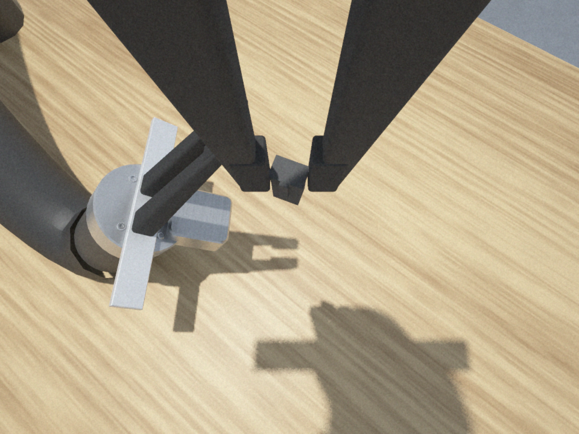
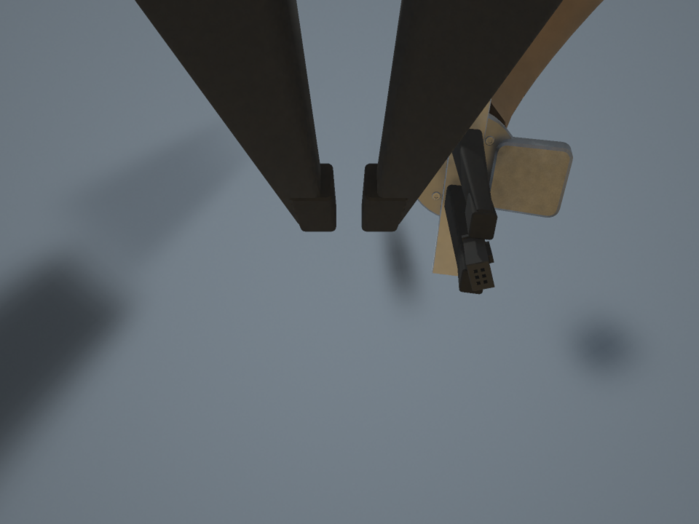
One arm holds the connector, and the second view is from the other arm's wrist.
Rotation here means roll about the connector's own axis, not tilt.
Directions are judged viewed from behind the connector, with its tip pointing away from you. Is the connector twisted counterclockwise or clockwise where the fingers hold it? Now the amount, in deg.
Clockwise, 21°
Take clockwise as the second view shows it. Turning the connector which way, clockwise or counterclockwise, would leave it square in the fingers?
Clockwise
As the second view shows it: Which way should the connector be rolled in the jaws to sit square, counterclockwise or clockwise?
Clockwise
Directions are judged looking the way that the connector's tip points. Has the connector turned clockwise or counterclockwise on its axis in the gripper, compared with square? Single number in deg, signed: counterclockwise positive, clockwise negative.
-21
